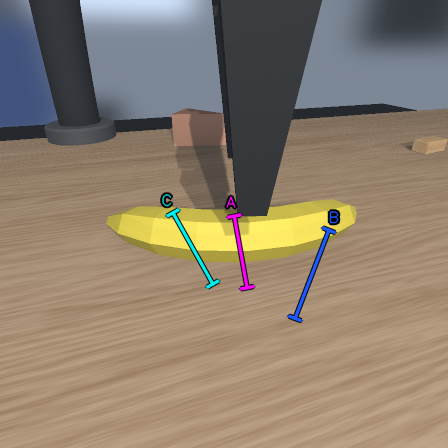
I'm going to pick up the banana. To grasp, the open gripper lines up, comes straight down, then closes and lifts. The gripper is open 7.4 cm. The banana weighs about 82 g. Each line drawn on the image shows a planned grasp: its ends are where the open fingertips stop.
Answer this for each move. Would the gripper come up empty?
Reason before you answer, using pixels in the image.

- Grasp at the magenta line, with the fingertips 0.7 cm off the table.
Open fingertips: [234, 216] and [247, 287]
Way in: clear.
The fingers overlap it by 2.0 cm from their tips.
Width at the pads: 3.0 cm
Once gripped, the pads press on it head-on.
Weight: about 82 g
Center of mass: [240, 229], 1.0 cm horizontally from the middle of where it's gripped
The pads can hold that.
Answer: No.
